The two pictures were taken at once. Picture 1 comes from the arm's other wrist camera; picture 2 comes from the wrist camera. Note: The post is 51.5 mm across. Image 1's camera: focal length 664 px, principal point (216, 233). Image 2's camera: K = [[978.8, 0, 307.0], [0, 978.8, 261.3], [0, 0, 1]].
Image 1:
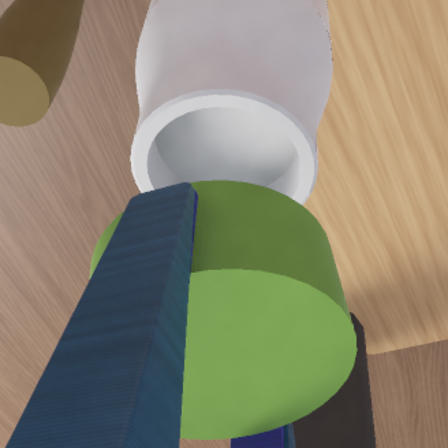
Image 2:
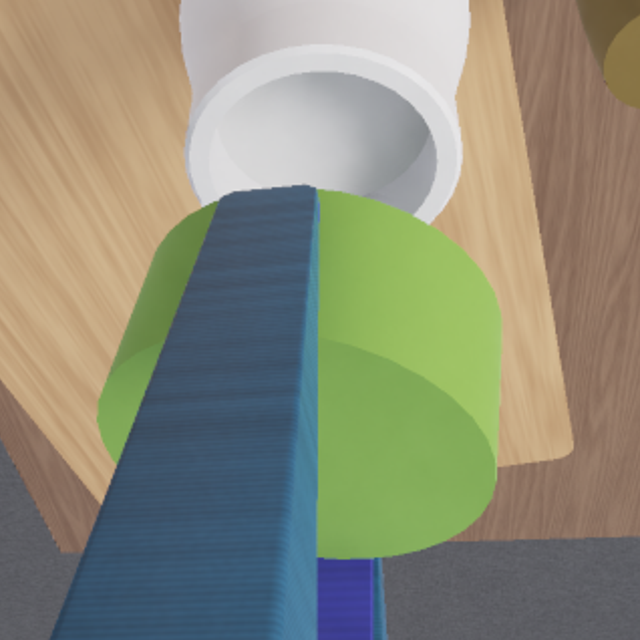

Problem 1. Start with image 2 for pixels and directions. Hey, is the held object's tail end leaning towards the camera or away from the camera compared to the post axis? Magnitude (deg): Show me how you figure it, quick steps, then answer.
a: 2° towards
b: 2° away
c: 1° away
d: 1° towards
If it were straight, the held object would be seen about 48° from end-on
It's seen about 50° from end-on
Its tail end leans 50 - 48 = 2° away from the camera, so its leading end points towards the camera
Answer: b
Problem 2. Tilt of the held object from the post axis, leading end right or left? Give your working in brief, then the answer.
Leading end at (321, 319)
10 mm back along its center line: (310, 369)
If it were straight, that would be at (320, 369)
The difference has a component of 9.8 px left
At about 6.63 px/mm, that's 9.8 / 6.63 = 1.5 mm
Its tail end leans asin(1.5 / 10) = 9° that way, so its leading end points right
Answer: right
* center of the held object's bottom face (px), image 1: (212, 275)
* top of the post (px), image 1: (223, 171)
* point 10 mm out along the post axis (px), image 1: (220, 196)
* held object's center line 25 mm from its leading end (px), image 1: (220, 362)
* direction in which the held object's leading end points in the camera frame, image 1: [-0.07, -0.67, 0.74]
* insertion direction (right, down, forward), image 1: [0.07, -0.71, 0.70]
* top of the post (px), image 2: (322, 167)
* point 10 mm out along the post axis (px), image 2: (322, 203)
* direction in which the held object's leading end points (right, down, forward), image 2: [0.17, -0.71, 0.68]
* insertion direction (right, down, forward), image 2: [0.02, -0.70, 0.71]
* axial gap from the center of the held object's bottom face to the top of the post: 37.6 mm
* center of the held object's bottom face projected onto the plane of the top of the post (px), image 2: (322, 168)
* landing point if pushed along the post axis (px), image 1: (223, 171)
